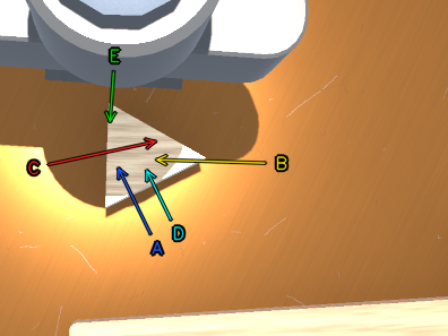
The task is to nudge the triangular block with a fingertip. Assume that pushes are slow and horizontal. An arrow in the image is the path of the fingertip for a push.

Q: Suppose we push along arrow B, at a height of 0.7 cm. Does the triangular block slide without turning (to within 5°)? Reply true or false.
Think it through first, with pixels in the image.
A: The push goes from [265, 163] to [157, 159].
In the image, it goes mostly left.
The center of mass is at [138, 158].
The push's line passes through the center of mass.
Pushing left, through the center of mass, slides it with almost no turn.
Answer: true
